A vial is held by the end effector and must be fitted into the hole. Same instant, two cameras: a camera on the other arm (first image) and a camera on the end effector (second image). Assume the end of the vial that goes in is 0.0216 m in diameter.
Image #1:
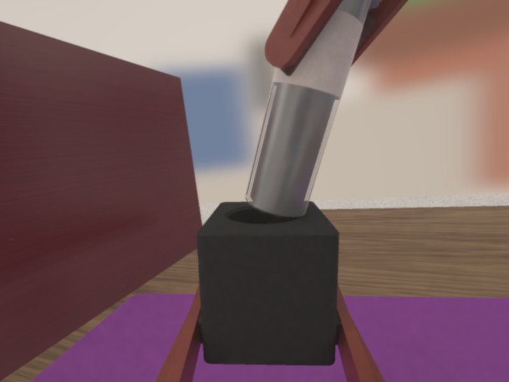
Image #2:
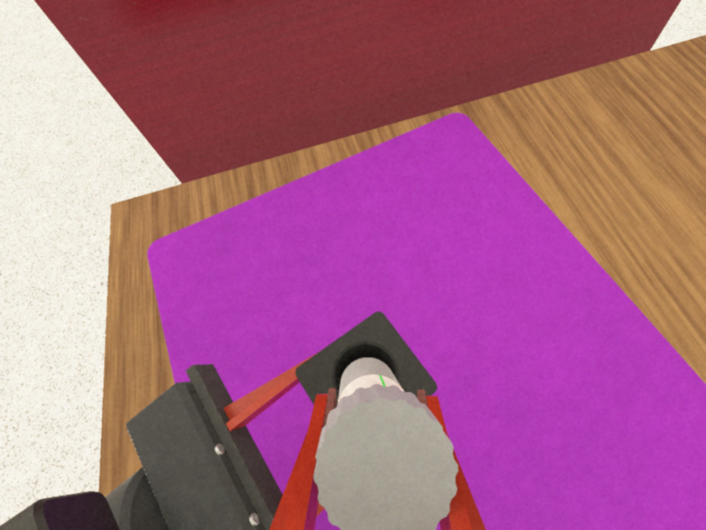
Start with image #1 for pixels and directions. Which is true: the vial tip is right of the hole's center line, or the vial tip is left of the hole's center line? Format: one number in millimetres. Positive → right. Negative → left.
4

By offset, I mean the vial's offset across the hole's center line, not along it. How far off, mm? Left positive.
-4 mm

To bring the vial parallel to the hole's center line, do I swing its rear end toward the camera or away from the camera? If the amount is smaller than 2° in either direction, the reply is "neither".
Away
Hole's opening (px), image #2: [365, 375]
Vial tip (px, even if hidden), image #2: [367, 385]
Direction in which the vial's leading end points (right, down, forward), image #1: [-0.23, 0.93, 0.27]
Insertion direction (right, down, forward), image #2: [0.06, 0.37, 0.93]
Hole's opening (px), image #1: [263, 213]
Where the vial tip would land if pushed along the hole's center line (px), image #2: [367, 385]
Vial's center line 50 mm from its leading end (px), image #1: [316, 52]

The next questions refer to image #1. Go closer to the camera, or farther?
Farther.

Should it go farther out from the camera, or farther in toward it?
Farther out from the camera, 2 mm.

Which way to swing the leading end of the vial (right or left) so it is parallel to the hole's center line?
Right
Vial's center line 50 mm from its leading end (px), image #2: [376, 424]
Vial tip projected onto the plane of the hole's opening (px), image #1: [274, 214]
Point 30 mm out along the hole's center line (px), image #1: [262, 127]
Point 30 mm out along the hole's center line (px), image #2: [363, 365]
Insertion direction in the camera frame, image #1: [0.02, 0.99, 0.16]
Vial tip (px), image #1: [274, 206]

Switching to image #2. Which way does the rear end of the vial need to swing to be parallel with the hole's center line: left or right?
Left
